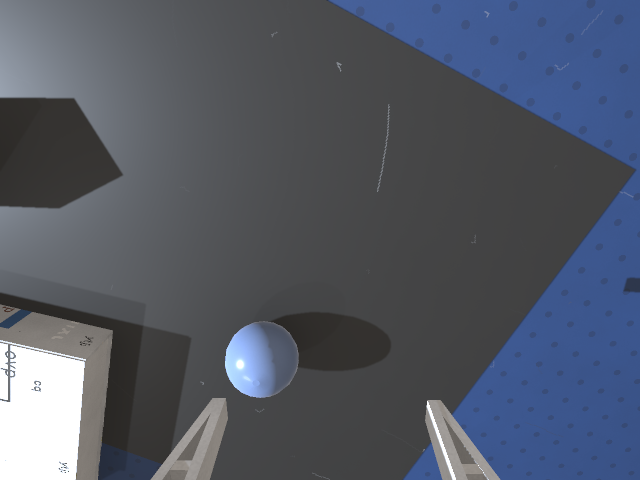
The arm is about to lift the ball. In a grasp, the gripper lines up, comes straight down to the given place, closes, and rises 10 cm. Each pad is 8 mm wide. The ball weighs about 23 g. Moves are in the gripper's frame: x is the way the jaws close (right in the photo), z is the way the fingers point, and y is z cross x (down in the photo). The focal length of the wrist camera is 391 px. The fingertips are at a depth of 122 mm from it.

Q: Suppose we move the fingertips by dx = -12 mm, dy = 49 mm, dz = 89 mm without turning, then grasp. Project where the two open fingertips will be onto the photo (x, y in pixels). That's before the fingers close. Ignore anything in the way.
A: (250, 362) and (360, 363)

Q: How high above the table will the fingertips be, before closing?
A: 25 mm

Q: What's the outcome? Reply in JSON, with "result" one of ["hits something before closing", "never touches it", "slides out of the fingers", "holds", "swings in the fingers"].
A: {"result": "hits something before closing"}

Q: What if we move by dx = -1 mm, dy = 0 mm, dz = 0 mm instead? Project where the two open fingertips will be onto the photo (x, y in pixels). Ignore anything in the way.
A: (223, 408) and (422, 410)

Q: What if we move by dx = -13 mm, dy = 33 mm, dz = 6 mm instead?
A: (201, 471) and (377, 473)
